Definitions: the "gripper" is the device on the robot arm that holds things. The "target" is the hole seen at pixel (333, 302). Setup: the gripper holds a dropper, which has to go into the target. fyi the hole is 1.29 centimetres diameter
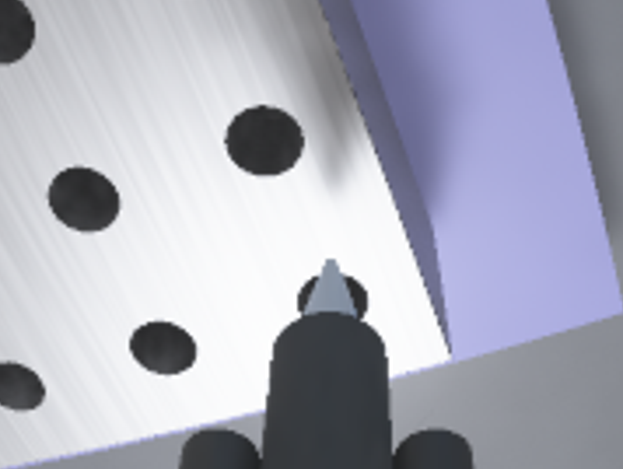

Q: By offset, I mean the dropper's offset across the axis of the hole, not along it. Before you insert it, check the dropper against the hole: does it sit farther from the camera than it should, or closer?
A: Closer
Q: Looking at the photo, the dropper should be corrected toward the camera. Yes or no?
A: No
